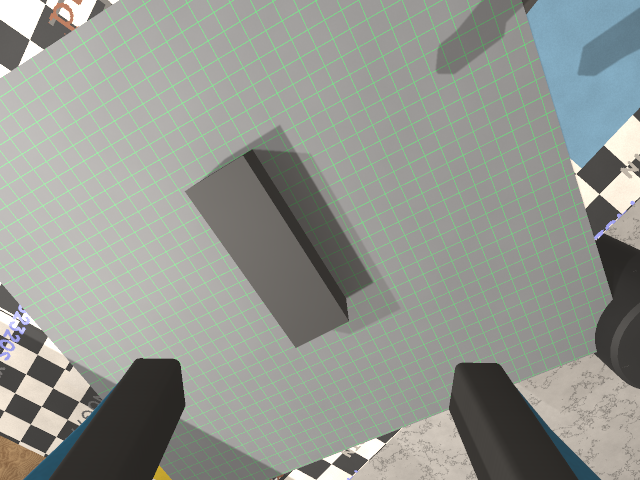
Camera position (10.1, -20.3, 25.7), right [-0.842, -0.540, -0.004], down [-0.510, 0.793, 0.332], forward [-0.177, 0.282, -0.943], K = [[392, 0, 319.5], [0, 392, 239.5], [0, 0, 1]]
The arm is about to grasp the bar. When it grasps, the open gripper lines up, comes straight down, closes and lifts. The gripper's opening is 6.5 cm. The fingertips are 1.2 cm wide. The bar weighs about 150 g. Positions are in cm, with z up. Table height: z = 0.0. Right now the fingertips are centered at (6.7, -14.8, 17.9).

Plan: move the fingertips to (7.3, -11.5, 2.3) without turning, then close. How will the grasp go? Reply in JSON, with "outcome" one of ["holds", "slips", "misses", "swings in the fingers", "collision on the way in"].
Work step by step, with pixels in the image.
Open fingertips: (232, 249) and (334, 250)
Their height above the table: 2.3 cm
Way in: a finger hits the bar at (228, 245).
Answer: {"outcome": "collision on the way in"}
